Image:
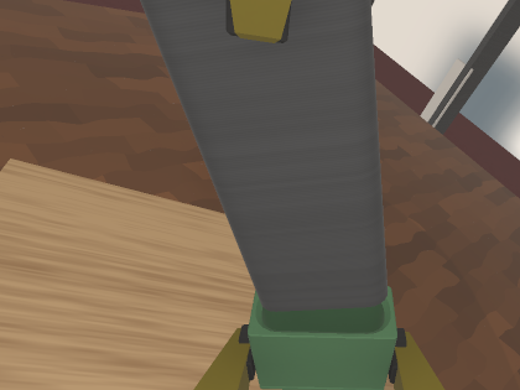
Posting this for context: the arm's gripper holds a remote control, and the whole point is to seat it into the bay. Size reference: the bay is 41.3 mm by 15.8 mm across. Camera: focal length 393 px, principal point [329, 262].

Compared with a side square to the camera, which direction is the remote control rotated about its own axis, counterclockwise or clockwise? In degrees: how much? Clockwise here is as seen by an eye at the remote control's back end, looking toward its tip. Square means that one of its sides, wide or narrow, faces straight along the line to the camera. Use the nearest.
clockwise, 13°
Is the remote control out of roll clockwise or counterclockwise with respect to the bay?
clockwise
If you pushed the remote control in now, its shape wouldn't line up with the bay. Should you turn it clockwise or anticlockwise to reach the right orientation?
Turn it anticlockwise.
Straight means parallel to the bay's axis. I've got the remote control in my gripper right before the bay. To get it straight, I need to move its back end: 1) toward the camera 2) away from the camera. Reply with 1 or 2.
1
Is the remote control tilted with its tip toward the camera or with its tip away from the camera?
It's tilted 2° with its tip toward the camera.
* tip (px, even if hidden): [323, 292]
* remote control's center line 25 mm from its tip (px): [309, 231]
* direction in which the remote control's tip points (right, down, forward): [0.14, 0.72, 0.68]
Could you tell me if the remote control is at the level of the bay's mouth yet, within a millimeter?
no
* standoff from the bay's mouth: 8.8 mm
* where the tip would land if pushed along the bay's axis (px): [323, 309]
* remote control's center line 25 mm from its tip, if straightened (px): [324, 233]
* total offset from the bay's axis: 0.3 mm
